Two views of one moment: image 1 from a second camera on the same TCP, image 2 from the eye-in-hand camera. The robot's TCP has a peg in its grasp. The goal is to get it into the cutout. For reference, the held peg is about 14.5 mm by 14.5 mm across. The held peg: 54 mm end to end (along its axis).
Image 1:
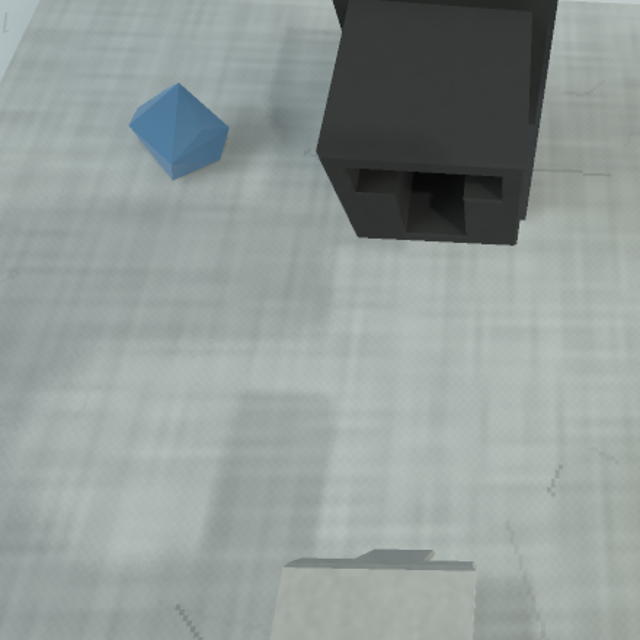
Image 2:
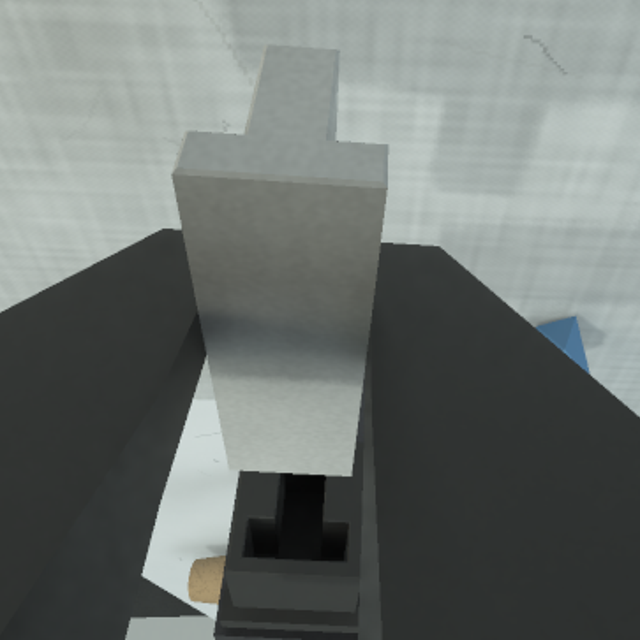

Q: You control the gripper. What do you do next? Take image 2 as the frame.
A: It's lined up and straight, so slide it straight in.

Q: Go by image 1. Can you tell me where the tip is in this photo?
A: (394, 555)

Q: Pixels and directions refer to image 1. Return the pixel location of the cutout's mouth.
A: (430, 207)

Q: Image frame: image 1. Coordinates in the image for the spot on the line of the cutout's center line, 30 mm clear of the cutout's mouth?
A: (397, 504)

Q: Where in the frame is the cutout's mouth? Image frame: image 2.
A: (300, 502)

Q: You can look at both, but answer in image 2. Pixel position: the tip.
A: (297, 413)

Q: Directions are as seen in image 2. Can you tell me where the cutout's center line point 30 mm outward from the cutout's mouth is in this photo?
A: (299, 424)

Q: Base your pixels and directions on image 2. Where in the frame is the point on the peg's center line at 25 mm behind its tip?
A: (295, 309)

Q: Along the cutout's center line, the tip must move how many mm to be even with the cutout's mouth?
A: 34 mm

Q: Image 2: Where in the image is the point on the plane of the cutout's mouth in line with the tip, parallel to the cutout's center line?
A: (298, 505)

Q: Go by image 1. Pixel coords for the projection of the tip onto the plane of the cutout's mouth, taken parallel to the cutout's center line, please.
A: (432, 206)

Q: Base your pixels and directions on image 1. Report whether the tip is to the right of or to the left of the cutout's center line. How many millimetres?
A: 0 mm

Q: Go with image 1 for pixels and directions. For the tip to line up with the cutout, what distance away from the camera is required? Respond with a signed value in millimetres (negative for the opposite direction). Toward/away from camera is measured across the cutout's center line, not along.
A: 0

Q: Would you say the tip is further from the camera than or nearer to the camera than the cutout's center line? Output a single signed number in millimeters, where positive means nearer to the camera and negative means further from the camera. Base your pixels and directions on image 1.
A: 0
